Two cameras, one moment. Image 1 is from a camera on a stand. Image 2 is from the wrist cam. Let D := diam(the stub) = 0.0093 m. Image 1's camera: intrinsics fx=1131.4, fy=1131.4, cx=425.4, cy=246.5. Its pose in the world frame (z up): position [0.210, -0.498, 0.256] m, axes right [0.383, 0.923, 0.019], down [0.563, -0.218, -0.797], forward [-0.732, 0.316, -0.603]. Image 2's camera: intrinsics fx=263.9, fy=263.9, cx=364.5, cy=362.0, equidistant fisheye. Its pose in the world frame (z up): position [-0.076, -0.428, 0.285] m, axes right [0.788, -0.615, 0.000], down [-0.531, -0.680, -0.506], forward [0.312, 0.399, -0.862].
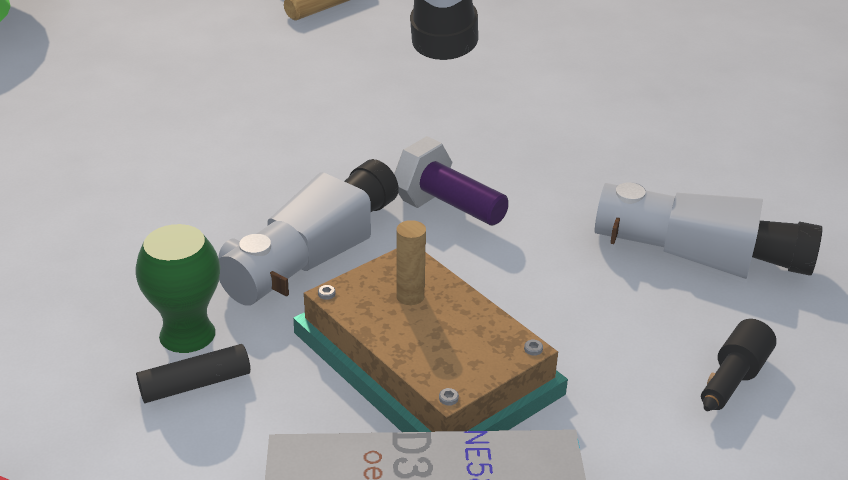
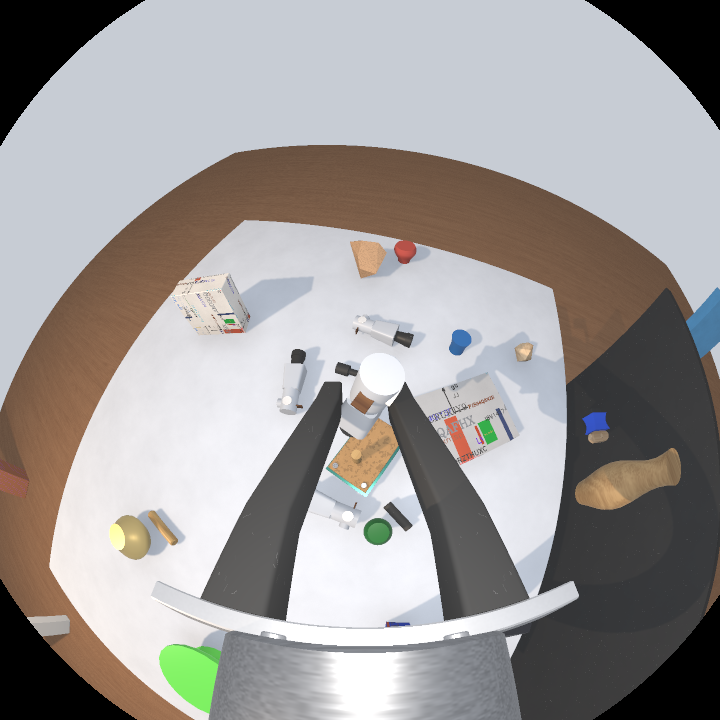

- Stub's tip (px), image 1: [411, 228]
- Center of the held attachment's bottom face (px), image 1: [445, 39]
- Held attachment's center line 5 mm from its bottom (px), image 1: [444, 24]
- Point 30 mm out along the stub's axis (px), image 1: [412, 147]
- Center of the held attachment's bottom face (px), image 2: [352, 424]
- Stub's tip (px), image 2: [356, 454]
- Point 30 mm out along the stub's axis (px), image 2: [355, 447]
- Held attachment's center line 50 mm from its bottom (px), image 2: [367, 398]
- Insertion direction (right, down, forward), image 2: [0.00, 0.51, 0.86]
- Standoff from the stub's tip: 66.7 mm
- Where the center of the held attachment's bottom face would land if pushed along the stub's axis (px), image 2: [355, 445]
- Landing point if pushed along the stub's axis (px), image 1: [439, 232]
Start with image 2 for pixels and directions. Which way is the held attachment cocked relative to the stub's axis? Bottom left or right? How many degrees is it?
Left, 12°
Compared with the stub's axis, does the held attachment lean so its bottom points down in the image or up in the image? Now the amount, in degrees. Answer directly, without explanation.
Up, 1°
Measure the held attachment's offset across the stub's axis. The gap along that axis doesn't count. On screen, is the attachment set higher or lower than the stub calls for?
higher
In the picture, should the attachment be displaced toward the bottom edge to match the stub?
Yes
